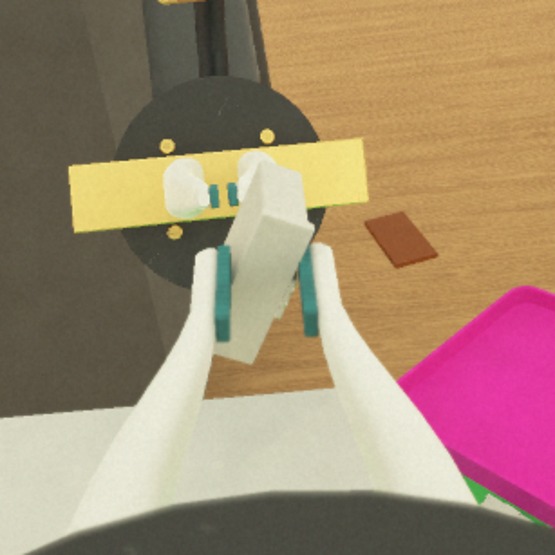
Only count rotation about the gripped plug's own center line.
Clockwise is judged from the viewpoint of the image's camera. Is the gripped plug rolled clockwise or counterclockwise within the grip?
Clockwise

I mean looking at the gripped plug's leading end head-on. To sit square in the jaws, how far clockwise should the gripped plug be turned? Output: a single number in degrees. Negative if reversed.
23

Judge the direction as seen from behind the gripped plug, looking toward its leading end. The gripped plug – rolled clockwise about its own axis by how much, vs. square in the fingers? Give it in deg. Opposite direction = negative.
23

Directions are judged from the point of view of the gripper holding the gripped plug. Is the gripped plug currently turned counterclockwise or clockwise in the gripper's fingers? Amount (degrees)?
Clockwise, 23 degrees
